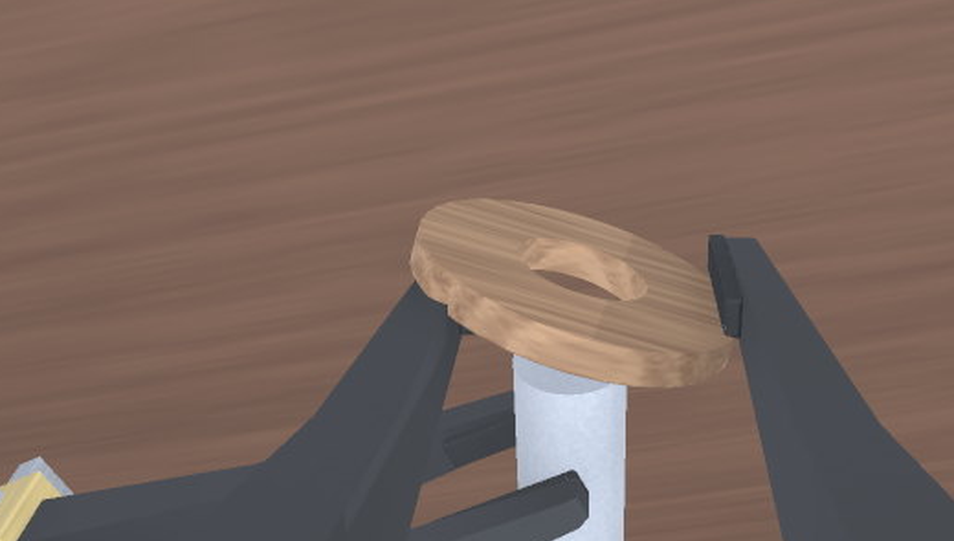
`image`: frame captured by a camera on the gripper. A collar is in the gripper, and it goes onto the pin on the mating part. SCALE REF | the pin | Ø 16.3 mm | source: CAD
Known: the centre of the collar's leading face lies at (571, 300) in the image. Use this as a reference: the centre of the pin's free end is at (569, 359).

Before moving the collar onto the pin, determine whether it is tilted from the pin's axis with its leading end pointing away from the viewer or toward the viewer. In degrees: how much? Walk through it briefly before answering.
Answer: If it were straight, the collar would be seen about 57° from end-on
It's seen about 68° from end-on
Its tail end leans 68 - 57 = 11° away from the viewer, so its leading end points toward the viewer
Final answer: toward, 11 deg
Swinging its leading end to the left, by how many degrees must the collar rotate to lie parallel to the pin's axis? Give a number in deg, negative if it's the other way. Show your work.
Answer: Leading end at (571, 300)
10 mm back along its center line: (595, 229)
If it were straight, that would be at (570, 231)
The difference has a component of 24.9 px to the right
At about 8.09 px/mm, that's 24.9 / 8.09 = 3.1 mm
Its tail end leans asin(3.1 / 10) = 18° that way, so its leading end points to the left
Final answer: -18
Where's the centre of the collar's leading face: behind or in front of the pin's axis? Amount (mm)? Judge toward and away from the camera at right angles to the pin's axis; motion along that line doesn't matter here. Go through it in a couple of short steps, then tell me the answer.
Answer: Leading end at (571, 300), pin at (569, 359)
Gap along the axis ≈ 16.9 mm
Pushed straight on, it lands at (572, 406)
Its miss has a component of 47.1 px toward the viewer
Scale that way ≈ 4.44 px/mm
Offset = 47.1 / 4.44 = 10.6 mm
Final answer: in front, 10.6 mm
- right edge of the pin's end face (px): (626, 358)
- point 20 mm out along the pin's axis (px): (568, 237)
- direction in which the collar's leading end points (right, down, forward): [-0.30, 0.91, 0.28]
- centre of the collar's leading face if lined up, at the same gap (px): (568, 257)
